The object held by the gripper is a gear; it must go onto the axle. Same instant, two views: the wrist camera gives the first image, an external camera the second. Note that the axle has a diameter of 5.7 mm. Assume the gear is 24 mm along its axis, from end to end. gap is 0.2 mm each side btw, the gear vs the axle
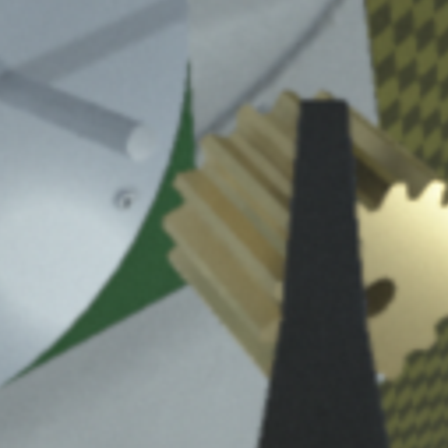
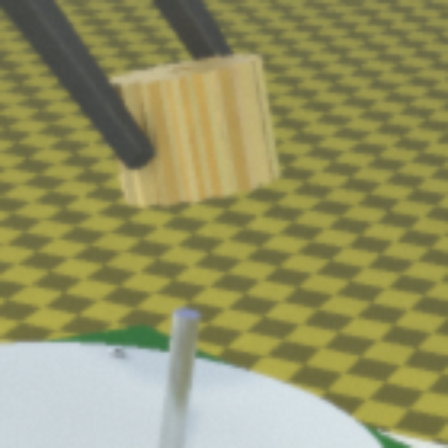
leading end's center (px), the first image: (272, 196)
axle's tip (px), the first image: (142, 142)
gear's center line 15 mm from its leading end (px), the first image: (334, 258)
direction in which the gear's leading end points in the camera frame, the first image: [-0.54, -0.48, 0.69]
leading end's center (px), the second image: (202, 187)
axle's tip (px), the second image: (187, 313)
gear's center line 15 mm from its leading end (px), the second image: (189, 113)
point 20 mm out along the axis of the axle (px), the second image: (198, 220)
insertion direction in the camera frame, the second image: [-0.14, 0.91, 0.40]
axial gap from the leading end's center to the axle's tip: 26.7 mm
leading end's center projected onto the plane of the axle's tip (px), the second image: (187, 313)
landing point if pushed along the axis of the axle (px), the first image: (142, 142)
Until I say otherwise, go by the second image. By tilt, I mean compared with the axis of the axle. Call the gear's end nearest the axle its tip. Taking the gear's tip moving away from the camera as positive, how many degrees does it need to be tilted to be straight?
4°
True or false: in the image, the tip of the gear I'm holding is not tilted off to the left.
True
